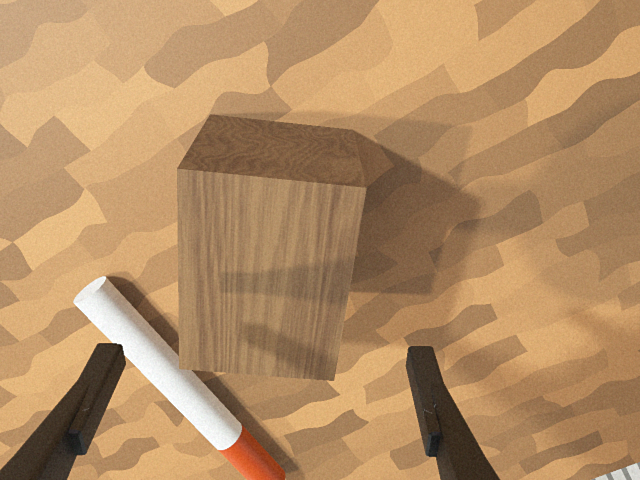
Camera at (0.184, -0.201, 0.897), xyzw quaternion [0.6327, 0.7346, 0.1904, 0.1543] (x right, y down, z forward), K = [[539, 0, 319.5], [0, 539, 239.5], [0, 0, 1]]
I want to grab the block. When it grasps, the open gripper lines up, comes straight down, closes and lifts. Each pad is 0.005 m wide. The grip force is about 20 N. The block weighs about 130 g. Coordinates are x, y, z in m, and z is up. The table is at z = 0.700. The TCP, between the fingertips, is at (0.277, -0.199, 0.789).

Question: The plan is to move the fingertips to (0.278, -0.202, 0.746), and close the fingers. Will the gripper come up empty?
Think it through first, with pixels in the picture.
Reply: Open fingertips: (156, 268) and (376, 271)
Their height above the table: 0.046 m
Way in: clear.
The fingers overlap it by 0.010 m from their tips.
Width at the pads: 0.053 m
Once gripped, the pads press on it about 5° from head-on.
Weight: about 130 g
Center of mass: (270, 243), 0.000 m horizontally from the middle of where it's gripped
The pads can hold that.
Answer: No

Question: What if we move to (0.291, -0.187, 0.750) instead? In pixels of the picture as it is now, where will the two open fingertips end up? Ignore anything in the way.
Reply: (198, 314) and (413, 316)

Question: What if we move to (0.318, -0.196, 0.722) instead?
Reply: (184, 324) and (364, 326)
